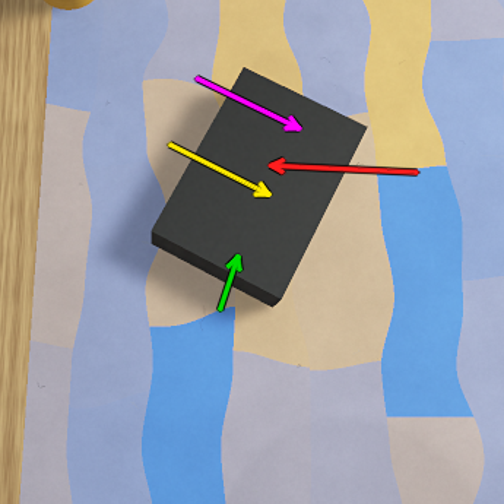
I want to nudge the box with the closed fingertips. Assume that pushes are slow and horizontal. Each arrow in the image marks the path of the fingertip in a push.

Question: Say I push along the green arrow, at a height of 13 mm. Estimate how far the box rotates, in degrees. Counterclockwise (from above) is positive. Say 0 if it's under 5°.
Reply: 0
